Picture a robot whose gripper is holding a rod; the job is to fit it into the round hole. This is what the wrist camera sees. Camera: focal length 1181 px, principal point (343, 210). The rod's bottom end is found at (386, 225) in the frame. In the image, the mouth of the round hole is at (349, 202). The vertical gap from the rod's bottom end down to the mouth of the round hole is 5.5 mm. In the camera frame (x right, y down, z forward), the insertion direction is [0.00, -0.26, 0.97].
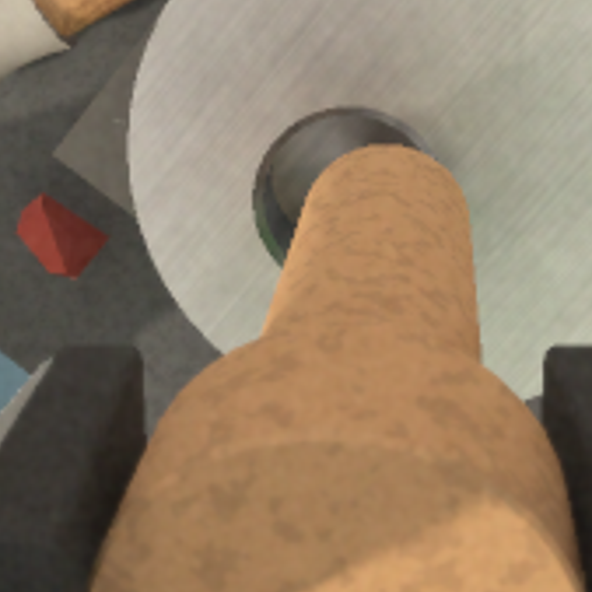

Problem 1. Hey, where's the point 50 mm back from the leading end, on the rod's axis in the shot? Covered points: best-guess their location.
(367, 379)
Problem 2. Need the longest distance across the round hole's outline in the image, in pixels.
174 px
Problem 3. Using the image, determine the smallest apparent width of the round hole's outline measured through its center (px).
167 px
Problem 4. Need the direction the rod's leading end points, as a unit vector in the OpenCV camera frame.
[0.07, -0.31, 0.95]
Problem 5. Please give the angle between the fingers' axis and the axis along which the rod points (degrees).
5°
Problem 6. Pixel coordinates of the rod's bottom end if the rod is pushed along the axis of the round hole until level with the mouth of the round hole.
(384, 215)
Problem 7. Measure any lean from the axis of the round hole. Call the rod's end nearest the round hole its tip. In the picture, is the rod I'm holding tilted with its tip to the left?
No
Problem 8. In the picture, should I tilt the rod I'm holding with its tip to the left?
Yes
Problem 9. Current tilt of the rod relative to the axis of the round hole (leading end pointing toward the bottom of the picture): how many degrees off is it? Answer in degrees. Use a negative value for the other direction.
-3
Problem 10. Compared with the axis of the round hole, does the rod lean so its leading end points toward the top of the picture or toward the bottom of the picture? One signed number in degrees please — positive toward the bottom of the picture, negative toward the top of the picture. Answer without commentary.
-3
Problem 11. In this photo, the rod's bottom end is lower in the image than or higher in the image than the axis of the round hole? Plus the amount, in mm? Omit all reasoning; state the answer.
Lower, 2 mm
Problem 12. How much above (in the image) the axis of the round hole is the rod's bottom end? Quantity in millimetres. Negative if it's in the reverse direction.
-2
